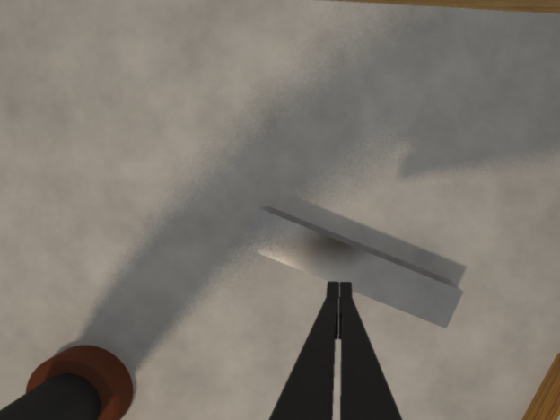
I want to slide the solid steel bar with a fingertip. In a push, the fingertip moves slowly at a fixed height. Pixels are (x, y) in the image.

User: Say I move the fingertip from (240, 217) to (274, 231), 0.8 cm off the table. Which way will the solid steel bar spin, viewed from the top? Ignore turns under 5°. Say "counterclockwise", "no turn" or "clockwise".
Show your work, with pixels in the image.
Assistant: In the image, it goes mostly right.
The center of mass is at (352, 264).
The push's line passes through the center of mass.
Pushing right, through the center of mass, slides it with almost no turn.
Answer: no turn
